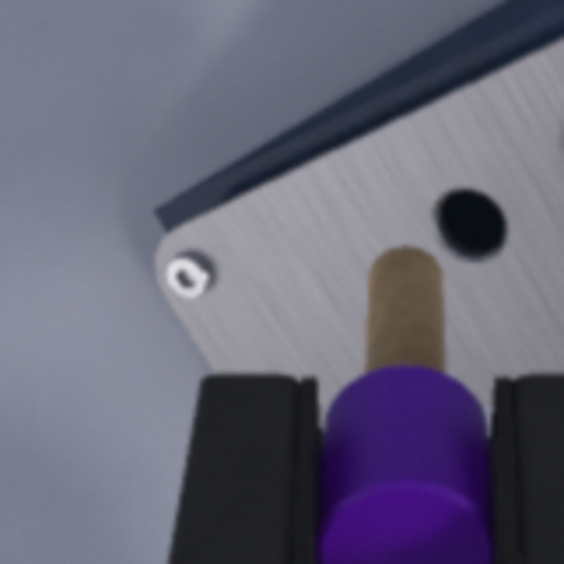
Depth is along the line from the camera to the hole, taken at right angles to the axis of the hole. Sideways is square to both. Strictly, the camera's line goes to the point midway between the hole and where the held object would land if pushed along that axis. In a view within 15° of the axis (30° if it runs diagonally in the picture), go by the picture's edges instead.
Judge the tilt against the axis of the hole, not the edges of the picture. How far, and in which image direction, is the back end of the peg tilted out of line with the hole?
20° to the right
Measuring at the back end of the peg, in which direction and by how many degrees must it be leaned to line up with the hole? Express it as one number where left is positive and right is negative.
+20°
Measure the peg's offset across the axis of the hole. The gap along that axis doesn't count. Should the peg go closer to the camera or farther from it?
Farther
